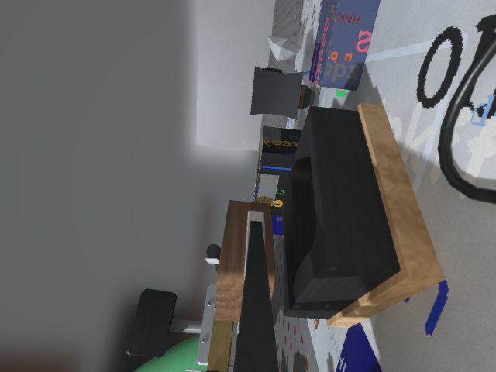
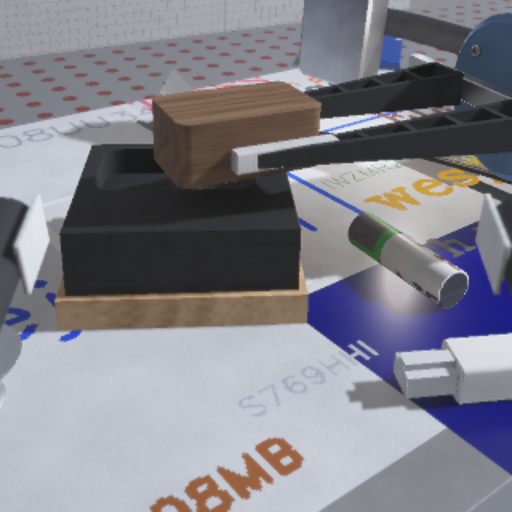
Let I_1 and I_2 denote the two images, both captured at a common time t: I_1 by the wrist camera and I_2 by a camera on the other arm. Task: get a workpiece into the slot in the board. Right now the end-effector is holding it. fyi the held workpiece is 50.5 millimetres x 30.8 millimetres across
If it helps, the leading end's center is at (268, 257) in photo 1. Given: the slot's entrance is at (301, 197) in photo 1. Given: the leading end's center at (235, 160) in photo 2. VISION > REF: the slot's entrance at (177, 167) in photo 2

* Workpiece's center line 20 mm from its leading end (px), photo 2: (236, 105)
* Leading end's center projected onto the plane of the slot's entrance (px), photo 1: (293, 259)
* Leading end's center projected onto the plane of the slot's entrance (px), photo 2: (235, 192)
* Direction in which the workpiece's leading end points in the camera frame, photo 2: [-0.02, 0.94, 0.35]
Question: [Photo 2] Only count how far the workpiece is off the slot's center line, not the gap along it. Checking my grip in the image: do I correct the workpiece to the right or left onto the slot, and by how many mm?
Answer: Left, 20.9 mm
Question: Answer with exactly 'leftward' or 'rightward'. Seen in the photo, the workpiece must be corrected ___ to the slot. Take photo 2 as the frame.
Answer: leftward
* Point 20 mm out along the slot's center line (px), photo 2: (175, 117)
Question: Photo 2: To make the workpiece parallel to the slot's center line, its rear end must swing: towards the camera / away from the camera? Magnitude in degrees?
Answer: 0°
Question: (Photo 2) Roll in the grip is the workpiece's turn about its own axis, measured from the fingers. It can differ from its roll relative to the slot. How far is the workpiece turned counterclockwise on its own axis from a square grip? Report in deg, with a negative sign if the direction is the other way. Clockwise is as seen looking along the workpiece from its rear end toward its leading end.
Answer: 1
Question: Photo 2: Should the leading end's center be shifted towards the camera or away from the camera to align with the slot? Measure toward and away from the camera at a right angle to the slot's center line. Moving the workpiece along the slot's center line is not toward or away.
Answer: Away
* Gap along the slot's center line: 11.8 mm
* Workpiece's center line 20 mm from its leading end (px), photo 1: (226, 254)
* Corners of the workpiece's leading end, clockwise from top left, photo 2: (150, 156), (281, 135), (322, 165), (180, 191)
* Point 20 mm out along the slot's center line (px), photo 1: (257, 193)
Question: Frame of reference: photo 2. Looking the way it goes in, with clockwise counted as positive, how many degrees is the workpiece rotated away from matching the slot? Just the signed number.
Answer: -21
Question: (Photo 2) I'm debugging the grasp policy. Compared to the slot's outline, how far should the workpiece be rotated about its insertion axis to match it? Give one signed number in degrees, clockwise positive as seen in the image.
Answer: 21°
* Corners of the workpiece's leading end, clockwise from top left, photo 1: (270, 200), (276, 280), (265, 327), (263, 243)
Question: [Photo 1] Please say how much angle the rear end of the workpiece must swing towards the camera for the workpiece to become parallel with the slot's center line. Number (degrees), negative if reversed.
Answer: 0
